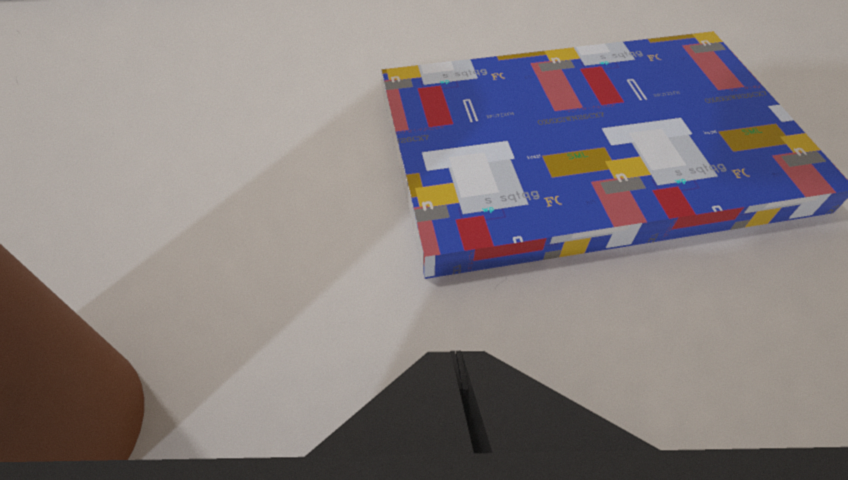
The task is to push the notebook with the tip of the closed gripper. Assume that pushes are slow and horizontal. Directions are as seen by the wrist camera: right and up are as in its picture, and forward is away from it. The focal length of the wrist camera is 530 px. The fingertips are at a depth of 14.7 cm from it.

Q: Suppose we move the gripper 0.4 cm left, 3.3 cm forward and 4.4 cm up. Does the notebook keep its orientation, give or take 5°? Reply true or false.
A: false

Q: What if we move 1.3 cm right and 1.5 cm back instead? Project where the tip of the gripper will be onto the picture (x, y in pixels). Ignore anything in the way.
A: [511, 382]

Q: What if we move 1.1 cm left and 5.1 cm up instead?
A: [416, 185]

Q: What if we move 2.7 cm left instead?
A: [359, 367]
